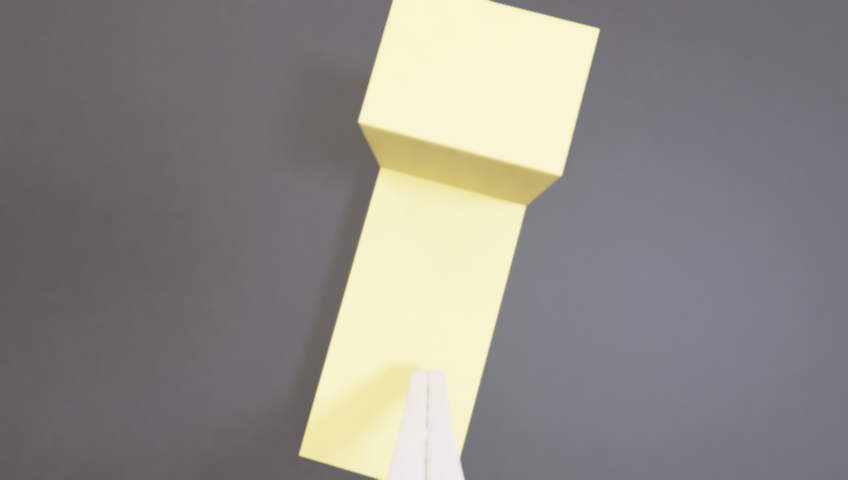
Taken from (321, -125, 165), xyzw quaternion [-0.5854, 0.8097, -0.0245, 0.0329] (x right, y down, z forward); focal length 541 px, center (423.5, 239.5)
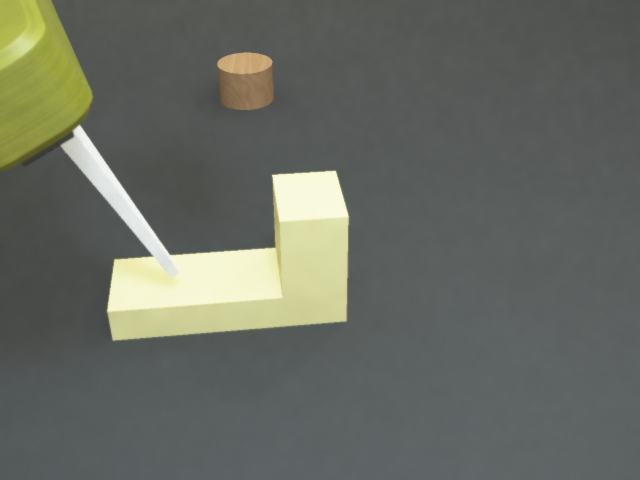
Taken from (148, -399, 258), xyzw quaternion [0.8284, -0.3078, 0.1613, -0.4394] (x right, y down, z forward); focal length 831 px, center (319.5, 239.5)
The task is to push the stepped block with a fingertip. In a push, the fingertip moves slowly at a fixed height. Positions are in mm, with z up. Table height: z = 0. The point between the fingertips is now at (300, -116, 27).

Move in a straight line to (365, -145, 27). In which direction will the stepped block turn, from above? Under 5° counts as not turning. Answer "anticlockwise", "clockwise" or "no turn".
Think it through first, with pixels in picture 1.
The push goes from (428, 376) to (454, 99).
In picture 1, it goes mostly up.
The center of mass is at (444, 215).
The push's line passes through the center of mass.
Pushing up, through the center of mass, slides it with almost no turn.
Answer: no turn
